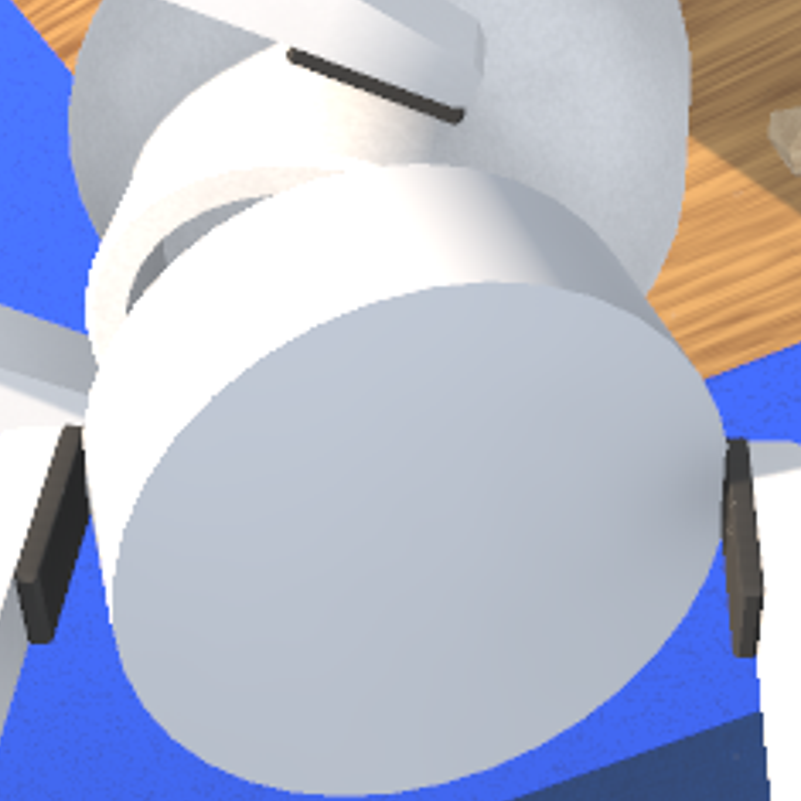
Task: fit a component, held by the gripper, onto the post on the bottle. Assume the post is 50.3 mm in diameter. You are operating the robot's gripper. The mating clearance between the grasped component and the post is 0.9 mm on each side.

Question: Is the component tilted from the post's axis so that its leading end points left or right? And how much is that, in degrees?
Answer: Left, 22°

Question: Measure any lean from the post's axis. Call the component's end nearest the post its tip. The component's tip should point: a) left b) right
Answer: b

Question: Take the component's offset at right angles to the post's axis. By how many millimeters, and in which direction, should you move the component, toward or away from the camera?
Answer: 5 mm away from the camera

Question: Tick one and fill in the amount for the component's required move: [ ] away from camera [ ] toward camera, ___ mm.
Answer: Away from camera, 5 mm

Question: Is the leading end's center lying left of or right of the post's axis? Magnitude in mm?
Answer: Right, 7 mm

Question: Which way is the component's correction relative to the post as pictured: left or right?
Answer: Left

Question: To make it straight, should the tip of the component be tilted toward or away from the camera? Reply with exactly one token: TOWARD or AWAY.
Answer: TOWARD

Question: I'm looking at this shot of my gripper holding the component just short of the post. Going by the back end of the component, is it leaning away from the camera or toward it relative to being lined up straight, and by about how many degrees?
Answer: Toward the camera, 13°
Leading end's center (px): [377, 417]
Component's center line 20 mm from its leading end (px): [433, 548]
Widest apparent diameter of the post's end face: 461 px
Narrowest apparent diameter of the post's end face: 339 px
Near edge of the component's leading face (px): [424, 162]
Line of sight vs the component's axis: 39°
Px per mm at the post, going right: 9.6
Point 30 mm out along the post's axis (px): [254, 570]
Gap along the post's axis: 12 mm
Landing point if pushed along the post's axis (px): [396, 337]
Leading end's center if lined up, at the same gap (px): [295, 433]
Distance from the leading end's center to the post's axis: 9 mm
